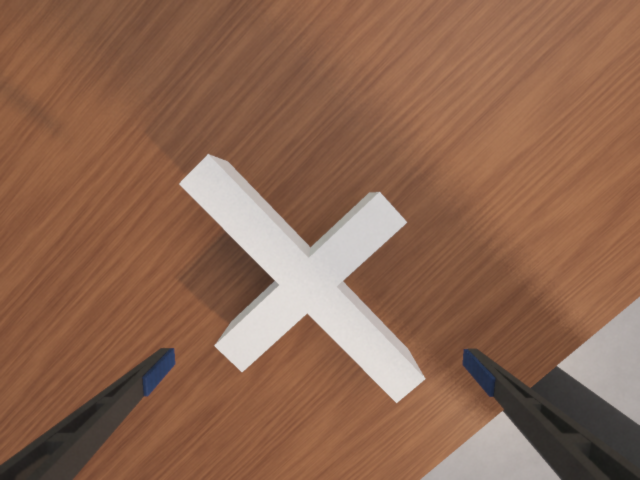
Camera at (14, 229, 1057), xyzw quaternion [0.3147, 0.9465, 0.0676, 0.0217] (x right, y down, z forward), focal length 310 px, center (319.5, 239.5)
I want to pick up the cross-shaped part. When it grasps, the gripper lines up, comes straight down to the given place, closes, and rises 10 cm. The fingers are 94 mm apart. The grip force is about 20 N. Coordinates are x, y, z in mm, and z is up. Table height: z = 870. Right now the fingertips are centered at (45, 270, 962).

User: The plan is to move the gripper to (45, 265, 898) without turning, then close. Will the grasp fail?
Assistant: No
